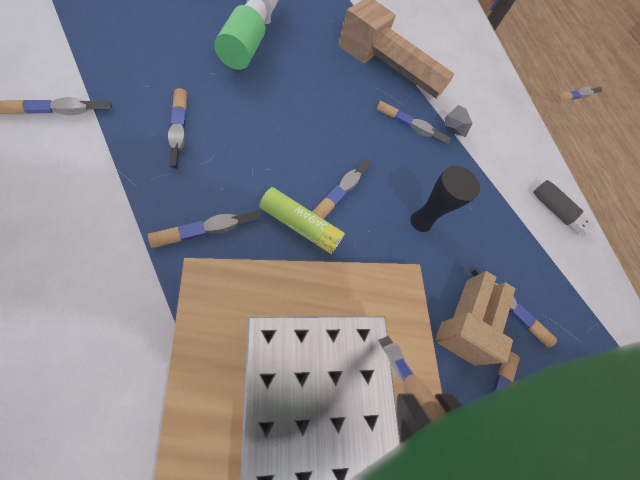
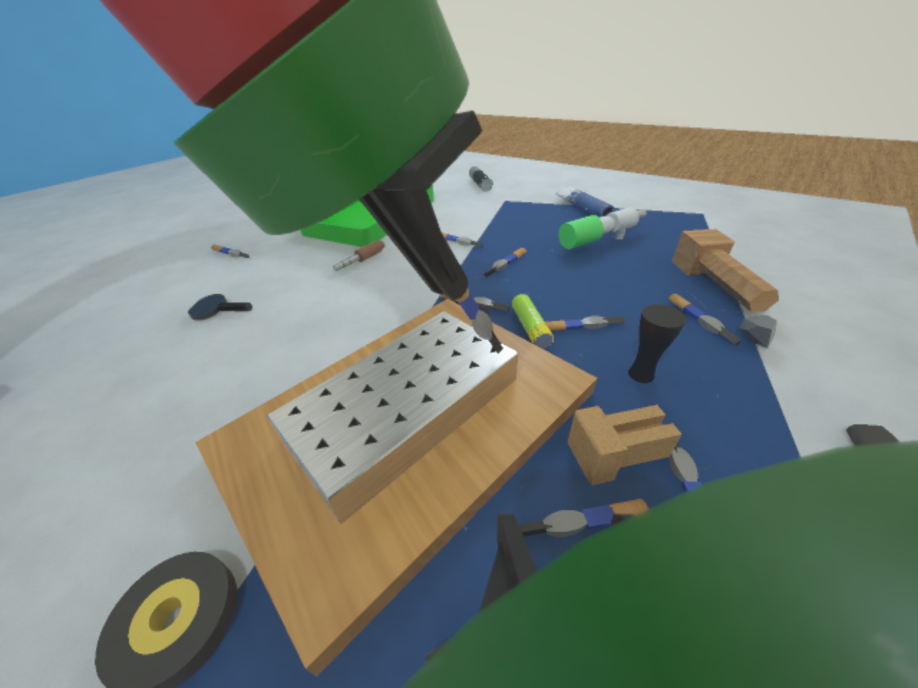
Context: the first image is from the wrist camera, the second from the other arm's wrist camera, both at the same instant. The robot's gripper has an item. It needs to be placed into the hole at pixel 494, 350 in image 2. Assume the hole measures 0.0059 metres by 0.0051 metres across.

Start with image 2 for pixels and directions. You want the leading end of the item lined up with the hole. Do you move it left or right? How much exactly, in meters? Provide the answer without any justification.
Left, 0.0028 m
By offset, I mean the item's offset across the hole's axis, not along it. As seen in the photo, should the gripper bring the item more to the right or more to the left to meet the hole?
It should bring it more to the left.
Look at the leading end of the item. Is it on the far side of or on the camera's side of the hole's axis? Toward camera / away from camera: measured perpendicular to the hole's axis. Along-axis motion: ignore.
Camera's side
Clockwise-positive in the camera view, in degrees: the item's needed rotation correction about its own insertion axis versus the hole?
23°
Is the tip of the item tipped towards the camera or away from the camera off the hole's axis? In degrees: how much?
Away, 12°
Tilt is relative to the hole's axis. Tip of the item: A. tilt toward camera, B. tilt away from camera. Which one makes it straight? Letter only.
A
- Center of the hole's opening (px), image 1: (363, 333)
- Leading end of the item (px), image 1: (384, 340)
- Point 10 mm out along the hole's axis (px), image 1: (371, 330)
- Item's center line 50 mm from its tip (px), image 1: (421, 398)
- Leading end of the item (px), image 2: (499, 350)
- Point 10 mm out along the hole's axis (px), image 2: (494, 336)
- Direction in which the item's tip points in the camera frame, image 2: [0.47, 0.58, 0.66]
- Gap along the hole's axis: 0.0059 m
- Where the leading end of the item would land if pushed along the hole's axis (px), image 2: (499, 358)
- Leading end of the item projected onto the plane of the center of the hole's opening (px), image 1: (379, 342)
